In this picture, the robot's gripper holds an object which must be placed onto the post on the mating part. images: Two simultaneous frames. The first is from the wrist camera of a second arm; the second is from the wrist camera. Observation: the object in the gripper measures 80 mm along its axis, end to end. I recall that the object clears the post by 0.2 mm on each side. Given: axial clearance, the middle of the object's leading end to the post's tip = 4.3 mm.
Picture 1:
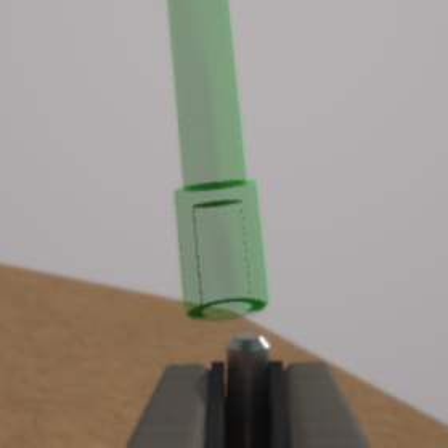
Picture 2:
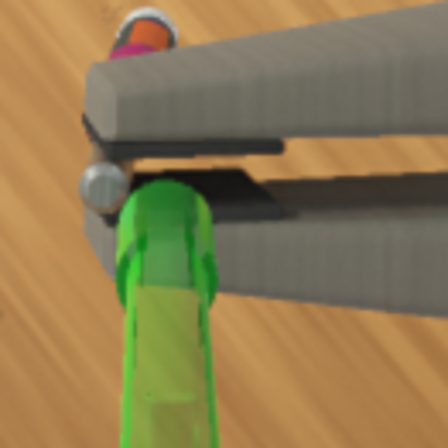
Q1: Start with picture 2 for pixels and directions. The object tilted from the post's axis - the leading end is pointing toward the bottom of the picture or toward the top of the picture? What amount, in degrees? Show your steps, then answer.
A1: Leading end at (165, 227)
30 mm back along its center line: (168, 367)
If it were straight, that would be at (154, 324)
The difference has a component of 43.3 px toward the bottom of the picture
At about 13.43 px/mm, that's 43.3 / 13.43 = 3.2 mm
Its tail end leans asin(3.2 / 30) = 6° that way, so its leading end points toward the top of the picture
=> 6° up

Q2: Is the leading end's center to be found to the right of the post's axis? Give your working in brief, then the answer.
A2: Leading end at (165, 227), post at (103, 190)
Gap along the axis ≈ 4.3 mm
Pushed straight on, it lands at (166, 216)
Its miss has a component of 63.8 px right
Scale that way ≈ 10.03 px/mm
Offset = 63.8 / 10.03 = 6.4 mm
=> Yes

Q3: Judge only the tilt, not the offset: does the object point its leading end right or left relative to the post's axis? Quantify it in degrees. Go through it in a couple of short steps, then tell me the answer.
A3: Leading end at (165, 227)
30 mm back along its center line: (168, 367)
If it were straight, that would be at (154, 324)
The difference has a component of 13.8 px right
At about 12.89 px/mm, that's 13.8 / 12.89 = 1.1 mm
Its tail end leans asin(1.1 / 30) = 2° that way, so its leading end points left
=> 2° left

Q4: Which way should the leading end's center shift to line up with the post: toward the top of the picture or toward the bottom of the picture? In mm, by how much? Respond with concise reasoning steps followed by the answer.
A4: Leading end at (165, 227), post at (103, 190)
Gap along the axis ≈ 4.3 mm
Pushed straight on, it lands at (166, 216)
Its miss has a component of 24.7 px toward the bottom of the picture
Scale that way ≈ 10.37 px/mm
Offset = 24.7 / 10.37 = 2.4 mm
=> 2.4 mm up
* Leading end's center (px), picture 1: (226, 309)
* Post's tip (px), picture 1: (248, 336)
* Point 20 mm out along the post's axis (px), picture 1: (248, 158)
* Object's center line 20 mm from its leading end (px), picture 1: (209, 121)
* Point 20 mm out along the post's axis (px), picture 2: (87, 243)
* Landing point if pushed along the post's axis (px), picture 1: (226, 352)
